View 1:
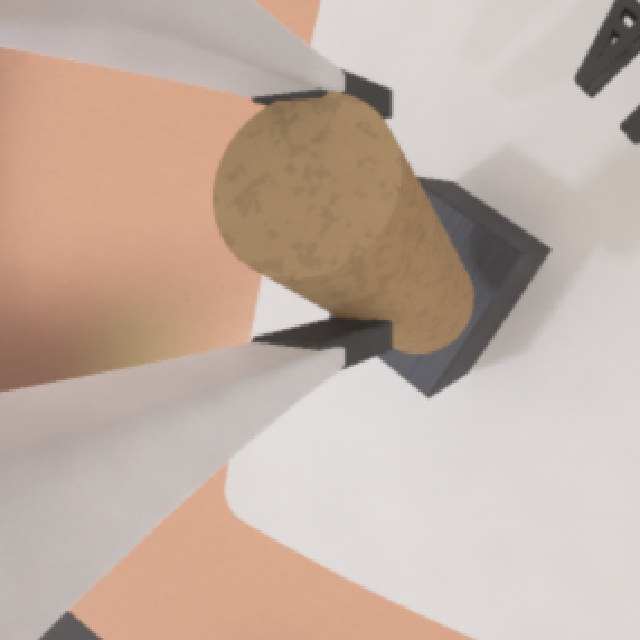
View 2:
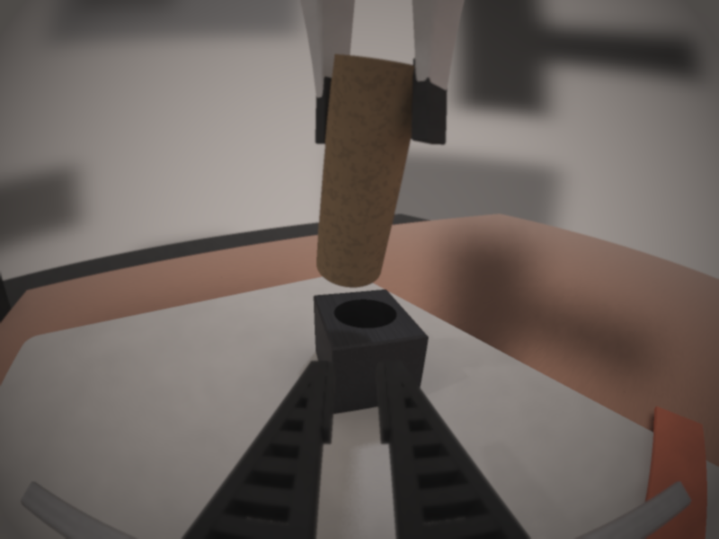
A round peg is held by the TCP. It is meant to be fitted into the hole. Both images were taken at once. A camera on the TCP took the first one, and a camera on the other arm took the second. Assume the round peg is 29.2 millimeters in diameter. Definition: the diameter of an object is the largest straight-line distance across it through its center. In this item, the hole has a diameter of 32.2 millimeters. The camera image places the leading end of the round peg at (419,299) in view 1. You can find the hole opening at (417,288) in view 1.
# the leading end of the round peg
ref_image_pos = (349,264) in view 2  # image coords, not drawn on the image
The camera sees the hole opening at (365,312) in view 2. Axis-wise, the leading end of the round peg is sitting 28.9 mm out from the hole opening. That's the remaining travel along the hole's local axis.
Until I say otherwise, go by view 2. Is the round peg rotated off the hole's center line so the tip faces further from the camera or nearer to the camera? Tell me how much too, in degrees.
21° further
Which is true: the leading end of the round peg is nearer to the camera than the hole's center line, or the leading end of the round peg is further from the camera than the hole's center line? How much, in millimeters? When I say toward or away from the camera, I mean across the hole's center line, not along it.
10.4 mm nearer
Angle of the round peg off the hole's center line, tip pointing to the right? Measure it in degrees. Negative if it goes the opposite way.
-6
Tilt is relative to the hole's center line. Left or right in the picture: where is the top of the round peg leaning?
Right
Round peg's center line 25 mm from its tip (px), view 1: (398,277)
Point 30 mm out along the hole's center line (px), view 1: (372,299)
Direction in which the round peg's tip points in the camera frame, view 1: [0.27, 0.31, 0.91]
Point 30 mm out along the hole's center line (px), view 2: (367,256)
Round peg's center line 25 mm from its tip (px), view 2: (356,216)
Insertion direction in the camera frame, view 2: [-0.02, 0.94, 0.34]
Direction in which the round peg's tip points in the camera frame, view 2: [-0.13, 0.75, 0.65]
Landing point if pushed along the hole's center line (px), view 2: (348,322)
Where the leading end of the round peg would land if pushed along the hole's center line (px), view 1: (457,288)
